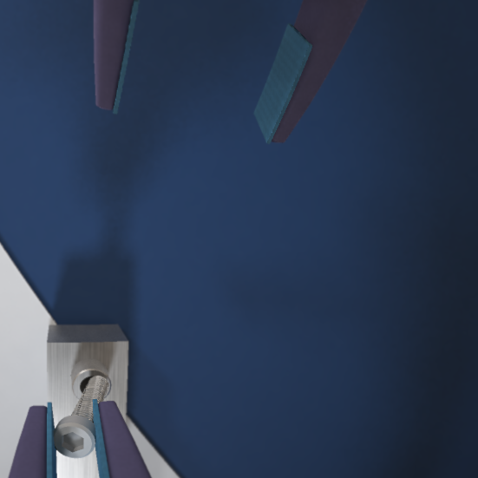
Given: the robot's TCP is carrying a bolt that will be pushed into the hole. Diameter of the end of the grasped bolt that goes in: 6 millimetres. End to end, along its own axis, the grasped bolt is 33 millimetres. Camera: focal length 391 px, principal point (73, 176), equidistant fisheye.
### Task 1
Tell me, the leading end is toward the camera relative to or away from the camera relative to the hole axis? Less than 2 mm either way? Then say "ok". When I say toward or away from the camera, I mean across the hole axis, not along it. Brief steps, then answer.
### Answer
Leading end at (98, 384), hole at (91, 386)
Gap along the axis ≈ 2.3 mm
Pushed straight in, it lands at (97, 381)
Its miss has a component of 3.7 px toward the camera
Scale that way ≈ 3.05 px/mm
Offset = 3.7 / 3.05 = 1.2 mm
Final answer: ok
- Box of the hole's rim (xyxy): [79, 376, 103, 397]
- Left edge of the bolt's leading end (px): (88, 385)
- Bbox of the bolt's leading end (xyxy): [88, 375, 108, 393]
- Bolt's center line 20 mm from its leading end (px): (84, 415)
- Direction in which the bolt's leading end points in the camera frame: [0.22, 0.12, 0.97]
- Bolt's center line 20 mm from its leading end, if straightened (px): (106, 415)
